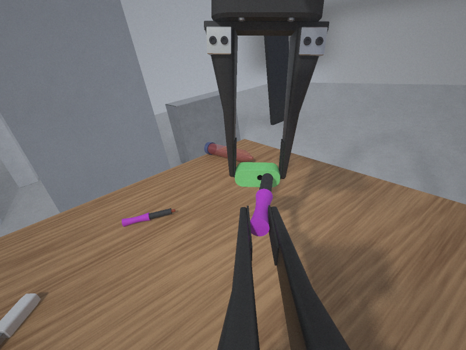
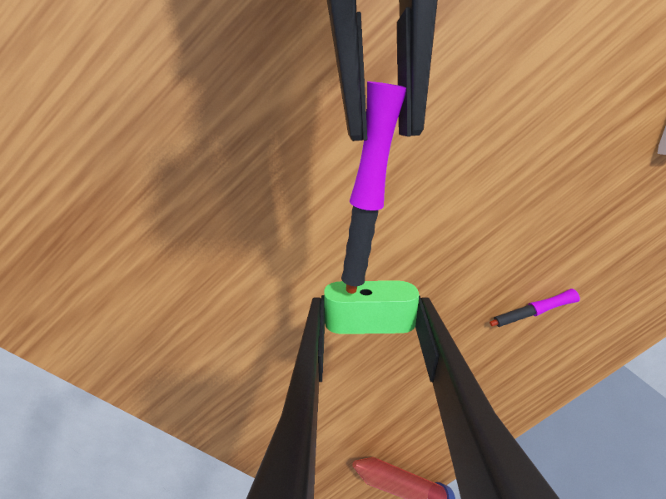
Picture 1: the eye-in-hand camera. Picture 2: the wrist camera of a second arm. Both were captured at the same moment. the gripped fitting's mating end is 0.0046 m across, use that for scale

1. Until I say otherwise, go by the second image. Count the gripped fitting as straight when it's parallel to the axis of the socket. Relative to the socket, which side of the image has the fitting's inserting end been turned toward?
Left

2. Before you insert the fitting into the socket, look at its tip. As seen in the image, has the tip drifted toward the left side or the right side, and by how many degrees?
The left side, 8 degrees

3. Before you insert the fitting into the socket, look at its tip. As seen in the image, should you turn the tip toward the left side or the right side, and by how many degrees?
The right side, 8 degrees

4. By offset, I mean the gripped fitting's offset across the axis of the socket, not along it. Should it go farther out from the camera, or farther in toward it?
Farther out from the camera, 4.2 mm.

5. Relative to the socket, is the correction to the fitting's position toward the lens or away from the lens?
Away from the lens

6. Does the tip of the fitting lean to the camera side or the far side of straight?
It leans to the far side, by 5°.

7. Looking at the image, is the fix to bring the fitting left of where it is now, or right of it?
The fix is to bring it right.

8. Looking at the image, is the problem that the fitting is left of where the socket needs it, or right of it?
It's left of it.
